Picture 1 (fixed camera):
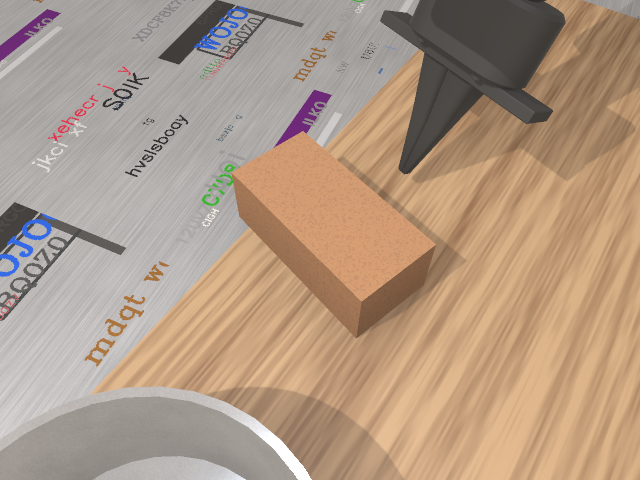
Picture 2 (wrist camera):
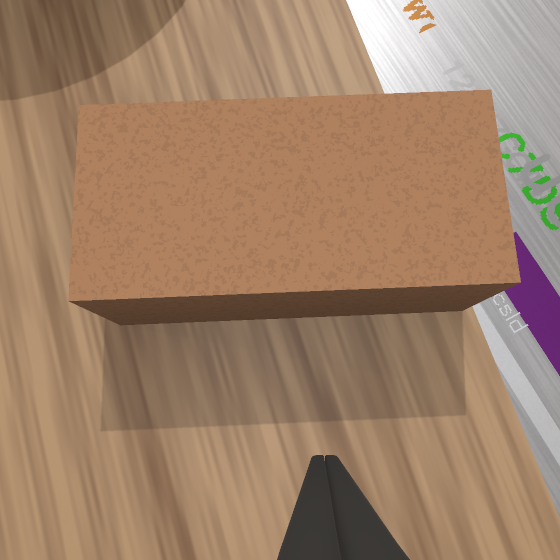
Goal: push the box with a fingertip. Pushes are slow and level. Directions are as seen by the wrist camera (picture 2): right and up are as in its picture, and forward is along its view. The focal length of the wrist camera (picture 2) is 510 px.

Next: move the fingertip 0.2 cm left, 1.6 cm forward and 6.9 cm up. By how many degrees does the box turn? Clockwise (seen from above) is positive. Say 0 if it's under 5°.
-22

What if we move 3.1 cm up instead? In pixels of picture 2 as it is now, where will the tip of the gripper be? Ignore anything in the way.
(324, 323)

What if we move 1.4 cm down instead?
(324, 525)

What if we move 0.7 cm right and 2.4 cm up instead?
(355, 354)
